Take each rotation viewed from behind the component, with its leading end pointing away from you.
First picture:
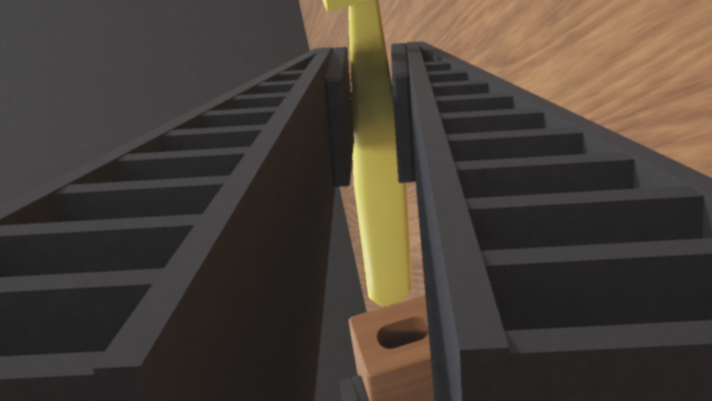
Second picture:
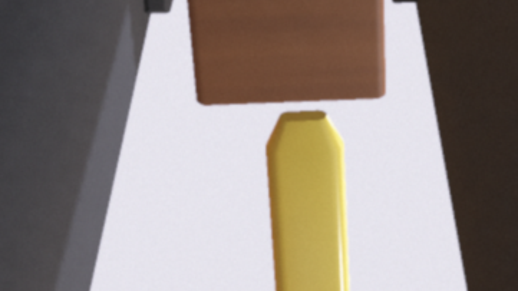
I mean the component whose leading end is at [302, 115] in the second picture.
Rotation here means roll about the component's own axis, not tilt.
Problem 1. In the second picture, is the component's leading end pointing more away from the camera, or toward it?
Toward
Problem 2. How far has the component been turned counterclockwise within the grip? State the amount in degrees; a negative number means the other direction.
15
